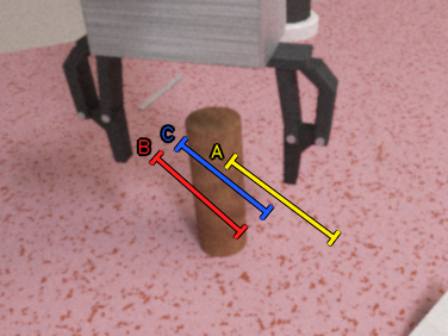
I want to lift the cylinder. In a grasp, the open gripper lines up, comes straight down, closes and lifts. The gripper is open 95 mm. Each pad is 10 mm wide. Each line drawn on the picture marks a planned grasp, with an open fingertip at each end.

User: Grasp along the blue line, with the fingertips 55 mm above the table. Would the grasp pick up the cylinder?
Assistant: Yes.
